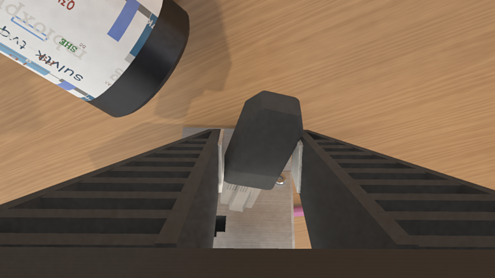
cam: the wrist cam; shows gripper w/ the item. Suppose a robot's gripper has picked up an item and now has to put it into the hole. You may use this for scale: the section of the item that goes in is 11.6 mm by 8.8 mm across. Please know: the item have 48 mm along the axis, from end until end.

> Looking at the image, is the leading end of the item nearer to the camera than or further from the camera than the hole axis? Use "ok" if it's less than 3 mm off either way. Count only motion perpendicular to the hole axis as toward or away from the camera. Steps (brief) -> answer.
Tip at (235, 198), hole at (210, 223)
Gap along the axis ≈ 17.3 mm
Pushed straight in, it lands at (236, 219)
Its miss has a component of 1.1 px further from the camera
Scale that way ≈ 2.3 px/mm
Offset = 1.1 / 2.3 = 0.5 mm
So: ok

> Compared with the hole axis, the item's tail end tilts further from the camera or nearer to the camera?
further

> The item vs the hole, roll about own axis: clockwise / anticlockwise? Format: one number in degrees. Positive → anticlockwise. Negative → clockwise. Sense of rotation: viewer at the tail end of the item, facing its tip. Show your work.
Across its tip, its midline runs from (220, 196) to (250, 201)
Matched to the hole, that would run from (220, 195) to (250, 201)
So it's rolled about 2° anticlockwise
So: 2

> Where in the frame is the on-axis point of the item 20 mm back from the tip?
(251, 164)

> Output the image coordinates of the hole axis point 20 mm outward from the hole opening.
(207, 198)

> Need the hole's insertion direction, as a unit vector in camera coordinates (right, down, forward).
[-0.01, 0.60, 0.80]

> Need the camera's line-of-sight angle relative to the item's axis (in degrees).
39 degrees

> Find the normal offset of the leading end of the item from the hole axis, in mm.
10.3 mm
